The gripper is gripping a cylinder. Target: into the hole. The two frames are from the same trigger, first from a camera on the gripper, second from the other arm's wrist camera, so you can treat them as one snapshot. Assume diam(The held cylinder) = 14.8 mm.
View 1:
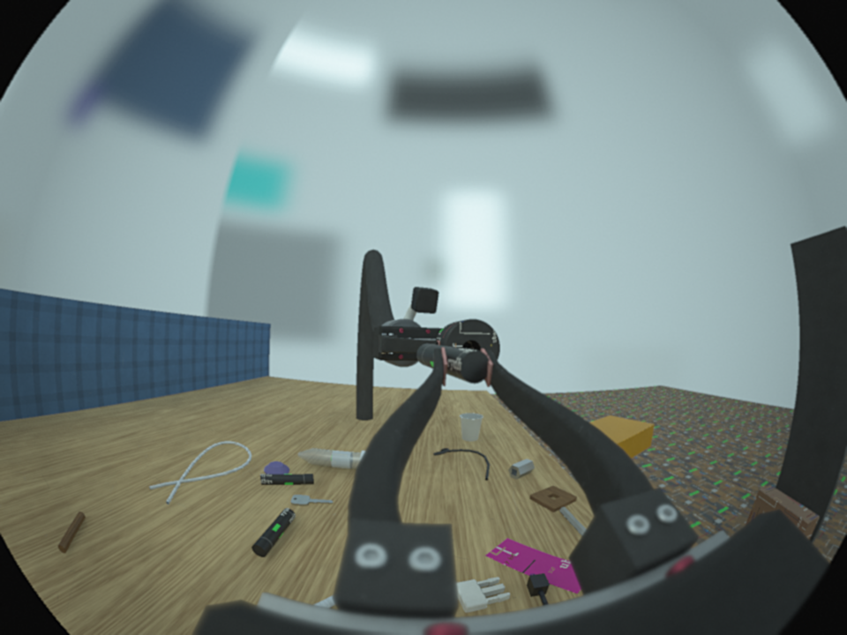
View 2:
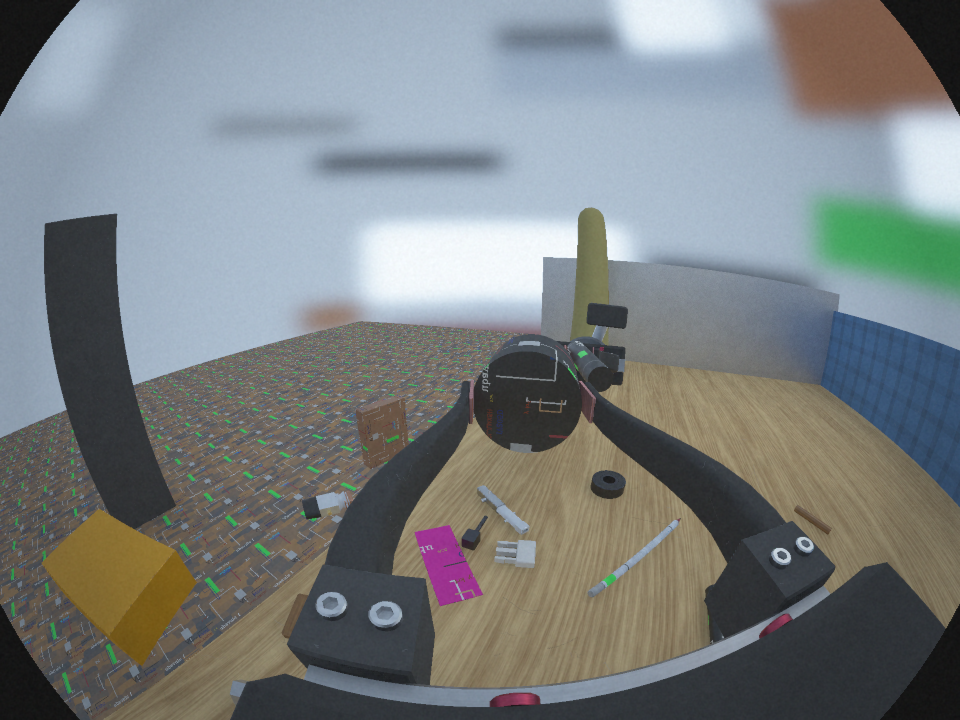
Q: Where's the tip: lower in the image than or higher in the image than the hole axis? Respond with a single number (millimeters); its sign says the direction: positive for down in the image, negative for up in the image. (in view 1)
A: 1.7
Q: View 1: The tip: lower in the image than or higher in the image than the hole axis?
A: lower
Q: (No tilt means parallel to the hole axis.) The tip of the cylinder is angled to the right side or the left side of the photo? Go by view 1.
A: It is angled to the left side.
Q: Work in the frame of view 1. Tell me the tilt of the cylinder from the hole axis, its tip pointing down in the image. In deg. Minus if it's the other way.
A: -1
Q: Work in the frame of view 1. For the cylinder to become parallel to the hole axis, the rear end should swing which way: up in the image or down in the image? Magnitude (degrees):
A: 1° up
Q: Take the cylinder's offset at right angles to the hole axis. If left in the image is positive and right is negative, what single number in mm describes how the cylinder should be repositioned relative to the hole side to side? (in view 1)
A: -35.6 mm
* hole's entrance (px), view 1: [471, 350]
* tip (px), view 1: [427, 354]
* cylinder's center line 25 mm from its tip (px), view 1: [440, 358]
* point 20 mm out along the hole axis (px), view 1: [480, 351]
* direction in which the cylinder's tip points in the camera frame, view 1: [-0.29, 0.04, 0.96]
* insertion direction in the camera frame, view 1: [-0.16, 0.07, 0.99]
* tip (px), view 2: [600, 379]
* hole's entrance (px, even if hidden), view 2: [535, 380]
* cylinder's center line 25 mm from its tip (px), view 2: [590, 367]
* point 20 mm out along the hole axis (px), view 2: [537, 368]
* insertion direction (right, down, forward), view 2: [-0.21, 0.26, -0.94]
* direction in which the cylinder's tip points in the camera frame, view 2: [-0.08, 0.25, -0.97]
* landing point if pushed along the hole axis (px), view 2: [604, 390]
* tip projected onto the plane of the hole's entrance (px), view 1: [423, 353]
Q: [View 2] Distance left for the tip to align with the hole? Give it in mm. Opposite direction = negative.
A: 34.1
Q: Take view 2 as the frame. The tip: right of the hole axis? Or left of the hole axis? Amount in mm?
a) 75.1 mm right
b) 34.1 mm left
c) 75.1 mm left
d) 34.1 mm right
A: d
